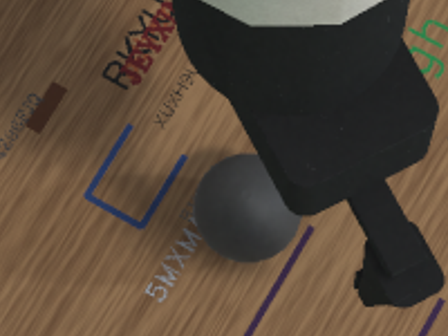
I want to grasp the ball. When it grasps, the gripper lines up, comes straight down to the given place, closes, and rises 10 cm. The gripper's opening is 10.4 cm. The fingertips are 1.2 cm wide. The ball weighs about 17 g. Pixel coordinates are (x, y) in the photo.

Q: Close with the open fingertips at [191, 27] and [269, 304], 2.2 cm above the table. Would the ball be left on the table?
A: No
